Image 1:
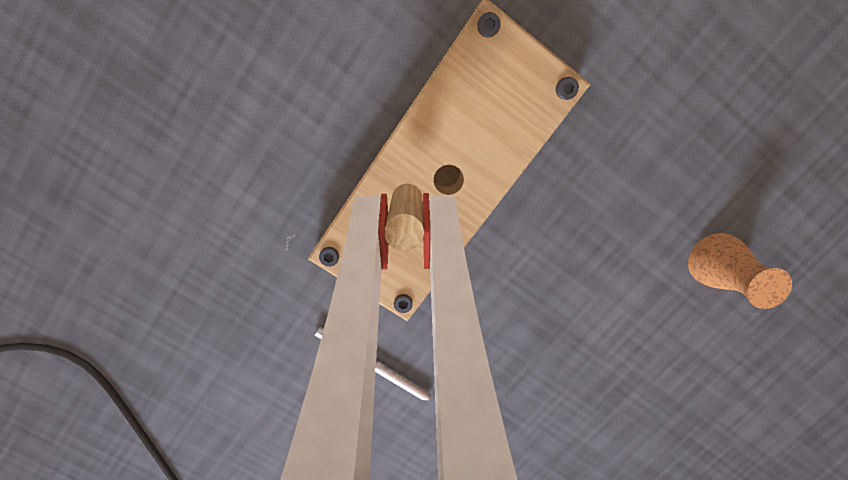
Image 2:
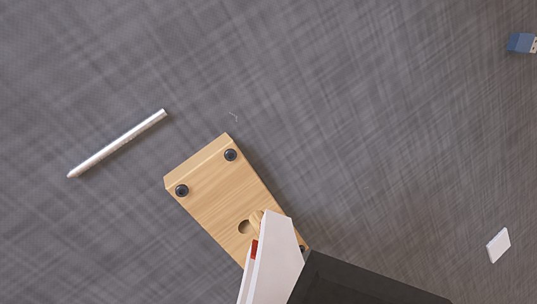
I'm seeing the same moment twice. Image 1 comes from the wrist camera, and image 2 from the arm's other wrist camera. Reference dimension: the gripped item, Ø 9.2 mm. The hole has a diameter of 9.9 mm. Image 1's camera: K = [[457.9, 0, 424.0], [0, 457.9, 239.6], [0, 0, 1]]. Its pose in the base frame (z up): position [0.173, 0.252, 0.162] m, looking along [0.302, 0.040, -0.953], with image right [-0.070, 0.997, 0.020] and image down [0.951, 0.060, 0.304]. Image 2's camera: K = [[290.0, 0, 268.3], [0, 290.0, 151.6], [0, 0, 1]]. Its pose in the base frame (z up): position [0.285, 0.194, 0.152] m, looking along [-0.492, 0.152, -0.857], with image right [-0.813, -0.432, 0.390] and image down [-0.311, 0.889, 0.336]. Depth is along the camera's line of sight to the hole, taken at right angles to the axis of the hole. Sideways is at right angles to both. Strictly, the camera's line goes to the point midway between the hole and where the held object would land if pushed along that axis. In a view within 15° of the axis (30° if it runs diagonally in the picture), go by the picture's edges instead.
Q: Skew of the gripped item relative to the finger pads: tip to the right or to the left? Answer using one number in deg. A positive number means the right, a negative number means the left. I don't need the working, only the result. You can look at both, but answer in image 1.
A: 0
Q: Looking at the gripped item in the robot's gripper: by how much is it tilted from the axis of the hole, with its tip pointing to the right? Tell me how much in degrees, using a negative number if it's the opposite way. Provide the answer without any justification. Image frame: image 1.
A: 0
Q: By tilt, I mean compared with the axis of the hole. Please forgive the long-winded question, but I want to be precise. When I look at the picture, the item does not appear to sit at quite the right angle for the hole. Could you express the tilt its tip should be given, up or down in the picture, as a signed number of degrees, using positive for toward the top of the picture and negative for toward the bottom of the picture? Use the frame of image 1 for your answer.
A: -2°
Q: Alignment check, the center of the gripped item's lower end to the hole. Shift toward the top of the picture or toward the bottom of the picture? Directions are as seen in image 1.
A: Up
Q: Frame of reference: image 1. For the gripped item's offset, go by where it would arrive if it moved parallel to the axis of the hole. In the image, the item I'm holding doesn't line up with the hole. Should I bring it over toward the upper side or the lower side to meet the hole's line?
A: upper
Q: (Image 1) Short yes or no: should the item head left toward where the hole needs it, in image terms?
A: No
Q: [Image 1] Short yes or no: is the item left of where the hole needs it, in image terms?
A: Yes
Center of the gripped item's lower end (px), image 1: (407, 198)
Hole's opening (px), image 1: (448, 179)
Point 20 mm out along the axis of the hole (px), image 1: (453, 192)
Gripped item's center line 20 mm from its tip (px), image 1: (405, 218)
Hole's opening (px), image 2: (246, 226)
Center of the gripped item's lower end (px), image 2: (256, 217)
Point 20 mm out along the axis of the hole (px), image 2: (258, 247)
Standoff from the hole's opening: 12.6 mm
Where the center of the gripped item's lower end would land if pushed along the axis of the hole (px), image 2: (249, 206)
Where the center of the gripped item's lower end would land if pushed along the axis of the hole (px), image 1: (407, 190)
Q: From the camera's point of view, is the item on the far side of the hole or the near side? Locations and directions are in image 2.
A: The near side
